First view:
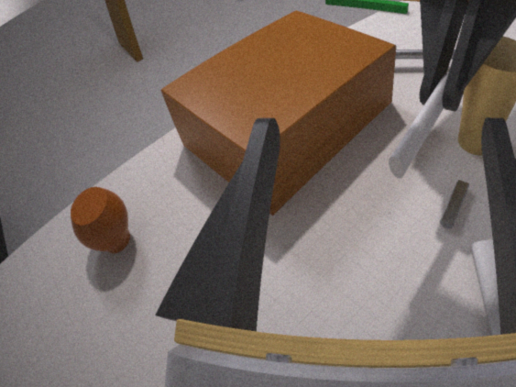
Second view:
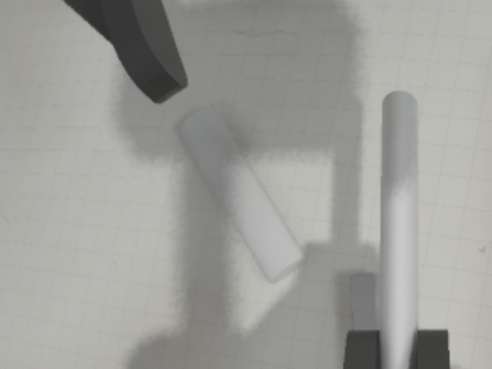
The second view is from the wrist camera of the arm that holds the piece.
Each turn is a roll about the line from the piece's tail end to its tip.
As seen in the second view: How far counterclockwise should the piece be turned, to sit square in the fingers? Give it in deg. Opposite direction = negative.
0
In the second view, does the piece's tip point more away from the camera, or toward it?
away
